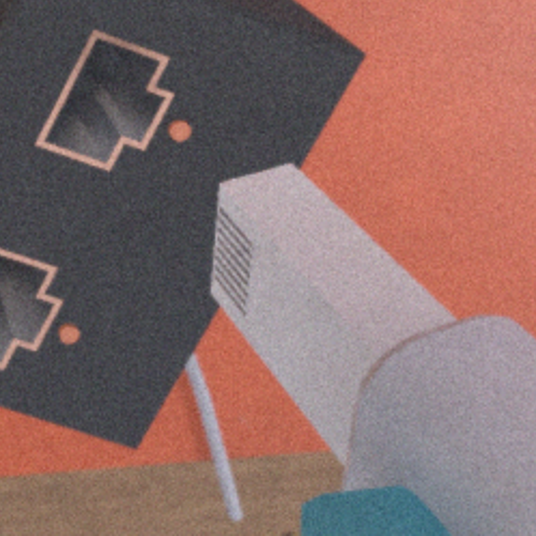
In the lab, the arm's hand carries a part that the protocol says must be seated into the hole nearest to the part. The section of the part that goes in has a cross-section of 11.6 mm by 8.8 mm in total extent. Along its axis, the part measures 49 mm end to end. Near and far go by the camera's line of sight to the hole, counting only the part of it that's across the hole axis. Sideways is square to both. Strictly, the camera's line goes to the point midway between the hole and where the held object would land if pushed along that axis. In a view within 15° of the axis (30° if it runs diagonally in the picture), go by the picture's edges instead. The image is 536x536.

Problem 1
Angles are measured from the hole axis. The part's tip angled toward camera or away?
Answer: toward
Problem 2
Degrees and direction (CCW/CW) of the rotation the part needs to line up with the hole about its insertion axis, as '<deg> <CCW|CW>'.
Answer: 28 CW
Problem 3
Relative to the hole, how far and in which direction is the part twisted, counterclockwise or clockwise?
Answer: It's twisted 28° counterclockwise.
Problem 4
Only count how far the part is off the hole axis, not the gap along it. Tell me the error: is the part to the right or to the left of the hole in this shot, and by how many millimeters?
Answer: To the right, 4.1 millimeters
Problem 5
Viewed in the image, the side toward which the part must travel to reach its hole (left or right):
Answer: Left
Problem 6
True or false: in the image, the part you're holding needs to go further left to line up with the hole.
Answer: True
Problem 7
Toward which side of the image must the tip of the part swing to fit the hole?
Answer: Right
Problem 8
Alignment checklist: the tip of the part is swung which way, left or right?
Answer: left
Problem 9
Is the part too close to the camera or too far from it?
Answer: Too far
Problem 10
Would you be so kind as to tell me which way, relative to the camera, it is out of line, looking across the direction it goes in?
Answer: Away from the camera
